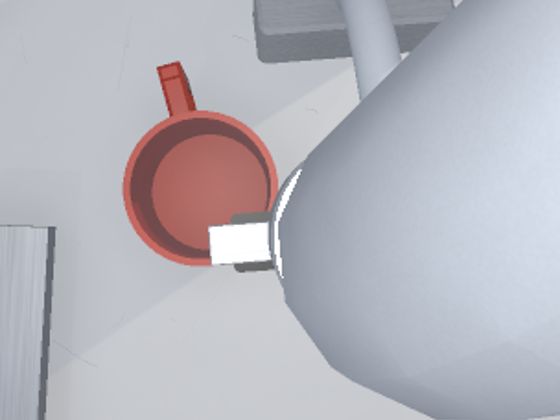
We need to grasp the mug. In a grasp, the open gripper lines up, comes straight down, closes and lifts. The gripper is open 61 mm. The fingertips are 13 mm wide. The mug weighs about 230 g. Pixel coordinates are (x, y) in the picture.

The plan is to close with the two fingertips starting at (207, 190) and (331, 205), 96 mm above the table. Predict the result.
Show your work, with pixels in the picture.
Way in: clear.
The fingers overlap it by 7 mm from their tips.
Width at the pads: 3 mm
Once gripped, the pads press on it head-on.
Weight: about 230 g
Center of mass: (203, 179), 38 mm horizontally from the middle of where it's gripped
The pads can hold that.
Answer: It's held firmly, and lifts cleanly.
